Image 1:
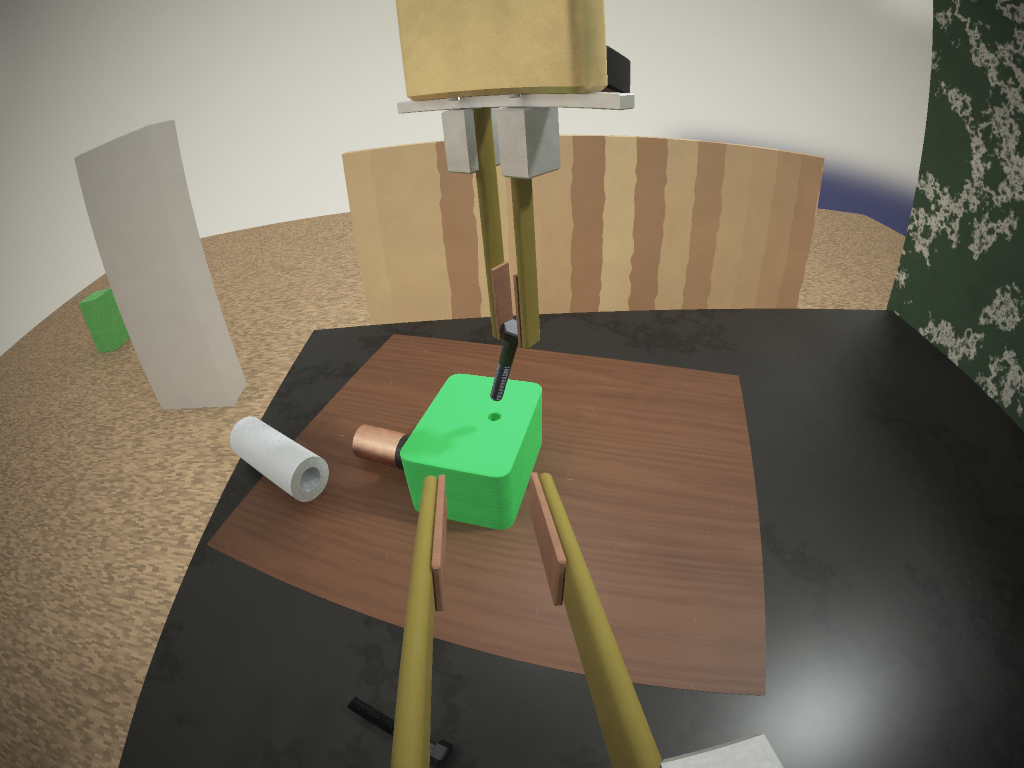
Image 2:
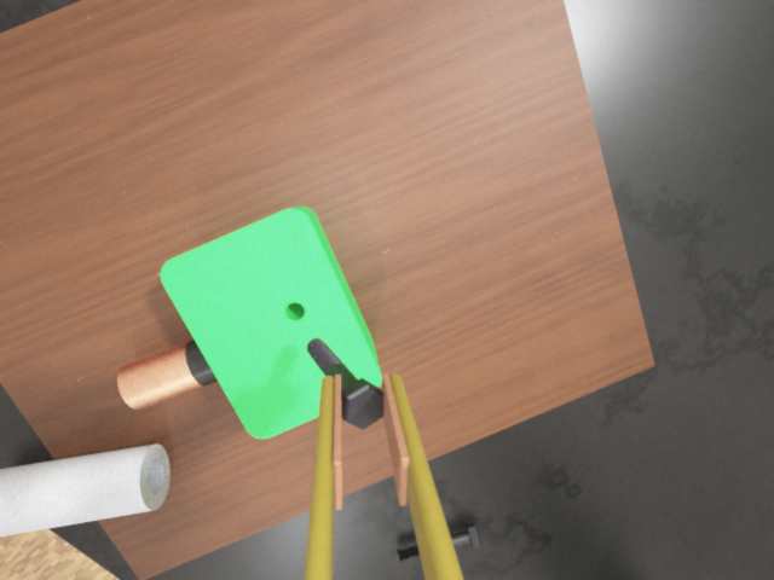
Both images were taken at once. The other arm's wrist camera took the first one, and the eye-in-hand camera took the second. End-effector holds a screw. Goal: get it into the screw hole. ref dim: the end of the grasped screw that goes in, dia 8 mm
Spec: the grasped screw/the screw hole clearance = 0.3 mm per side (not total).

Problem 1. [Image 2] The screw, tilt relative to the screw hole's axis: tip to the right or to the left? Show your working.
Tip at x=315, y=346
50 mm back along its center line: x=359, y=400
If it were straight, that would be at x=306, y=405
The difference has a component of 51.0 px to the right
At about 3.36 px/mm, that's 51.0 / 3.36 = 15.2 mm
Its back end leans asin(15.2 / 50) = 18° that way, so its tip points to the left
Answer: left
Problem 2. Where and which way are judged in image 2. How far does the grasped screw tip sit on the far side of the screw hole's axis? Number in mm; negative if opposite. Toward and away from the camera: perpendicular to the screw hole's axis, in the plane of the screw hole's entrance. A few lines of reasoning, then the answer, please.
Image 2: tip at x=315, y=346, screw hole at x=294, y=312
Image 1: tip at x=496, y=396, screw hole at x=494, y=415
Let g be the gap along the axis, d the offset away from image 2's camera, and s the offset to the right in image 2
s ≈ 12.3 mm
In image 2 it looks 10.3 mm out along the axis: 0.28 g + 0.95 d - 0.11 s = 10.3
In image 1 it looks 11.4 mm out along the axis: 0.78 g - 0.32 d - 0.53 s = 11.4
Solving: g = 25.0 mm, d = 4.9 mm
Answer: 4.9
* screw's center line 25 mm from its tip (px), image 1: x=504, y=367
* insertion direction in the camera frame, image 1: [0.04, 0.82, 0.57]
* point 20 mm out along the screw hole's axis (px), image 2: x=289, y=325
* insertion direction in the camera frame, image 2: [-0.10, -0.22, 0.97]
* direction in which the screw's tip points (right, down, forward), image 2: [-0.41, -0.21, 0.89]
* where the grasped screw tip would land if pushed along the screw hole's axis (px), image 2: x=318, y=328
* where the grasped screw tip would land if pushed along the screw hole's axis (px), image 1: x=498, y=428
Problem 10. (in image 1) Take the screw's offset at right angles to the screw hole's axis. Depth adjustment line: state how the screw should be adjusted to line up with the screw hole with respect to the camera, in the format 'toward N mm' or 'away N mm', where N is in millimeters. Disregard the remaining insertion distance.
away 13.0 mm
